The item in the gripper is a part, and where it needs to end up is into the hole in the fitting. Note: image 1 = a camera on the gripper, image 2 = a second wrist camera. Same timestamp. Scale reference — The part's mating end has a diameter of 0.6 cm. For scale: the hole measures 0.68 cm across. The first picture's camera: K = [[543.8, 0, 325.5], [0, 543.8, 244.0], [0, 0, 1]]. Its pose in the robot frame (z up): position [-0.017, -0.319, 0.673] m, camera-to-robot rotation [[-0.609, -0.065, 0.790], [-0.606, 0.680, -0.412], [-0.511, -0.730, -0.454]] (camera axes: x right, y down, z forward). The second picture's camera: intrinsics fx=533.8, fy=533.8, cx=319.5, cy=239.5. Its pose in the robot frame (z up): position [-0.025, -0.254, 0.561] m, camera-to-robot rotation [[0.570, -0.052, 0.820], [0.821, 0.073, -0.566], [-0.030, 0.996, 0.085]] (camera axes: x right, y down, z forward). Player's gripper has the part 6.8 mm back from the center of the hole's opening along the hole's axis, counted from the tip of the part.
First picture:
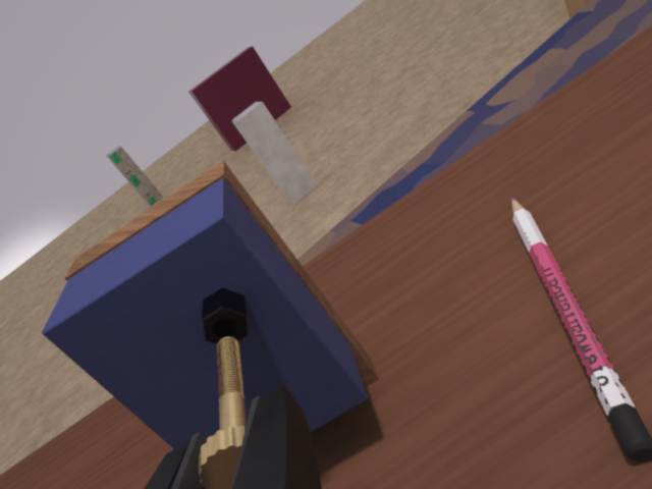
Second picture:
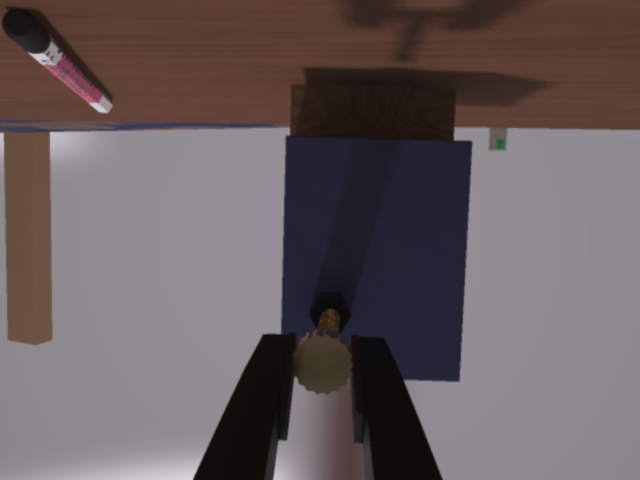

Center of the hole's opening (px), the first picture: (225, 328)
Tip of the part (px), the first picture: (228, 345)
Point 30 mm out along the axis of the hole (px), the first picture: (225, 402)
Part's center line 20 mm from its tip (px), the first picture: (231, 393)
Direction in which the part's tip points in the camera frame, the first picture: [-0.20, -0.40, 0.90]
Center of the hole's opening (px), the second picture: (330, 316)
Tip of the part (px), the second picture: (330, 317)
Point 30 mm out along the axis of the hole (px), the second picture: (330, 341)
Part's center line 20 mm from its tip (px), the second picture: (327, 335)
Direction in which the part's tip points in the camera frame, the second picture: [0.06, -0.10, 0.99]
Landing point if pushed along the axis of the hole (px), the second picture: (330, 312)
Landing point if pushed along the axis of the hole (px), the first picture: (227, 331)
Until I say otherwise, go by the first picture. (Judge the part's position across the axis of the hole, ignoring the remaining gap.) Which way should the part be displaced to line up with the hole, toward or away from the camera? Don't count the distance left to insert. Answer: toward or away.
toward
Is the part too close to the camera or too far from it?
Too far
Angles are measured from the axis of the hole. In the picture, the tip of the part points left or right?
left
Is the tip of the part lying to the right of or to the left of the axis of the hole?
Right
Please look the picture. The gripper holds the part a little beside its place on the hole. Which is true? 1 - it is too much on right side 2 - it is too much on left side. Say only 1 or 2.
1
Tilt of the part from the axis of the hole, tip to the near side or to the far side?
Far side
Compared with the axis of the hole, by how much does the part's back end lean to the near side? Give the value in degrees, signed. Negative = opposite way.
2
